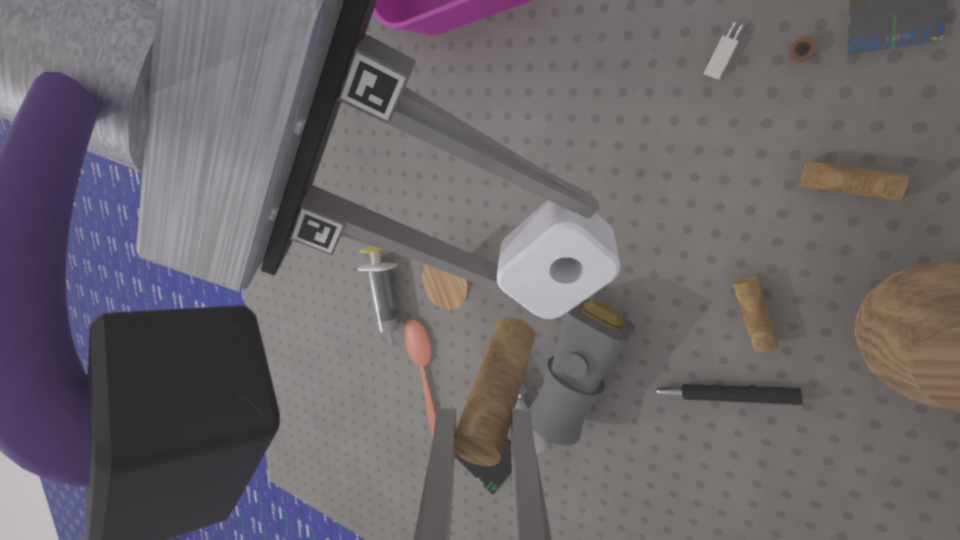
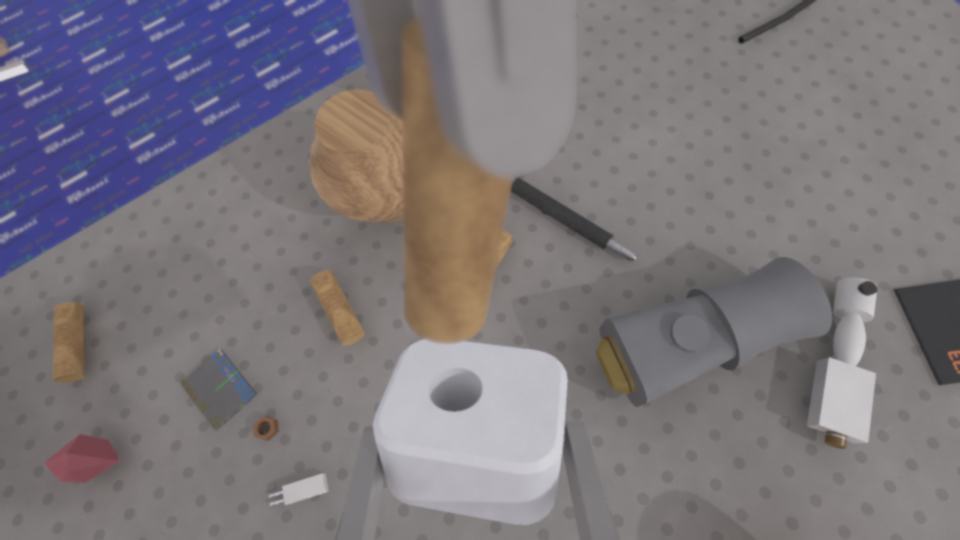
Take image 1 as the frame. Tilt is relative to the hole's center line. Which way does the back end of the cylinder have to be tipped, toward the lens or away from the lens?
Toward the lens

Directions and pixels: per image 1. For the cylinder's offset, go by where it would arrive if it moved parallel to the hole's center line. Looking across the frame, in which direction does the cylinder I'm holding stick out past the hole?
To the left.

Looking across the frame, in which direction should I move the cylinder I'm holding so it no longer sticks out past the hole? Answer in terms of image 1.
To the right.

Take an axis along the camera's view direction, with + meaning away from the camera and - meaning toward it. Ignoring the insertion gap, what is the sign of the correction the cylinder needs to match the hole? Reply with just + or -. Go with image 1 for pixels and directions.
+

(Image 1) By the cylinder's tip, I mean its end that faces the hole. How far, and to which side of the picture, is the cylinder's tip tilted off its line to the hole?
11° to the right
